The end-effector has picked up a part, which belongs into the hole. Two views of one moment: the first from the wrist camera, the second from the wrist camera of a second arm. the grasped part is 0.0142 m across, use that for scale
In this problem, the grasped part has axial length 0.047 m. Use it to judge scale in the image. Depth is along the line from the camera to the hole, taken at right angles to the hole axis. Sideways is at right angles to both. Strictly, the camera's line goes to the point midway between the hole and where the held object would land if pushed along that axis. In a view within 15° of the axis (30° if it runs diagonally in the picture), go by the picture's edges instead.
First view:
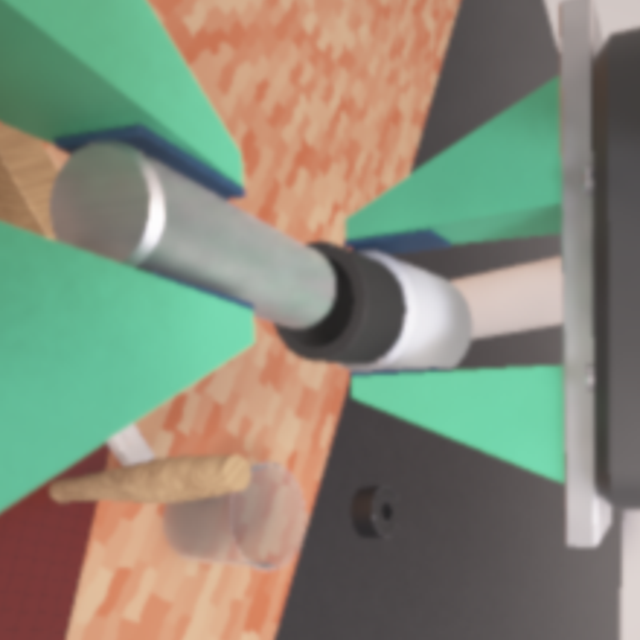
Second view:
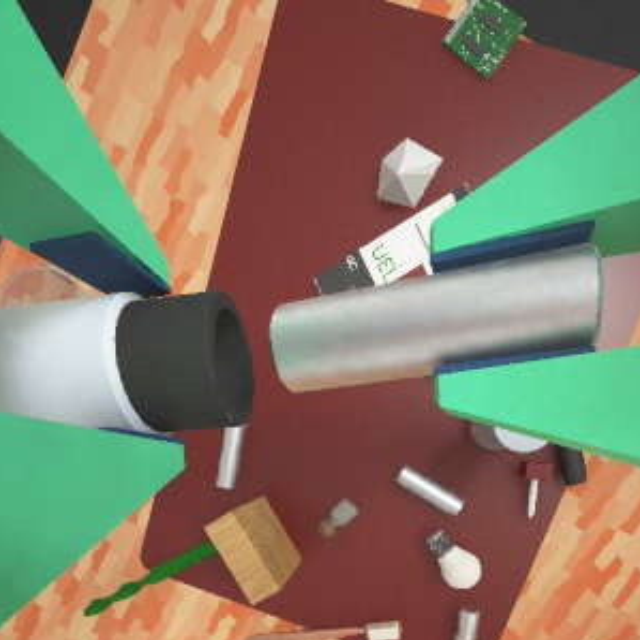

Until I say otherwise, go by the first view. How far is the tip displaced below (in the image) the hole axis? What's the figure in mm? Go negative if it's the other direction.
-1.7

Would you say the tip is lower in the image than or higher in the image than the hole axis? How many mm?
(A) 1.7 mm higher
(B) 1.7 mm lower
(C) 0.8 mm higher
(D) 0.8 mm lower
A

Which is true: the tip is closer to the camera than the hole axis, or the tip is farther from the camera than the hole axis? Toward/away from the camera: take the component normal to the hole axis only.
closer

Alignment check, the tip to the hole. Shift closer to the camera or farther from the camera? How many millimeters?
4.4 mm farther

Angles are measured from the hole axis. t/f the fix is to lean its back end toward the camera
false

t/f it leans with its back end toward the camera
true
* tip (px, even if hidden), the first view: [299, 288]
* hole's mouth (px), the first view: [315, 301]
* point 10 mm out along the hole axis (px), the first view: [282, 294]
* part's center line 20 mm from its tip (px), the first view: [238, 263]
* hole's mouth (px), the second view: [234, 361]
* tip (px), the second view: [286, 350]
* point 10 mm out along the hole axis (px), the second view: [287, 355]
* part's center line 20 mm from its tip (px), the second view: [401, 331]
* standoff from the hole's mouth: 11.1 mm
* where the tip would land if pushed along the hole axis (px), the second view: [224, 356]
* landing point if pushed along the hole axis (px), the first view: [335, 297]

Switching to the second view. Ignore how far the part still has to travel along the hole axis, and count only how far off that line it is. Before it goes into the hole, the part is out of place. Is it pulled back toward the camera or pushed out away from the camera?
Pulled back
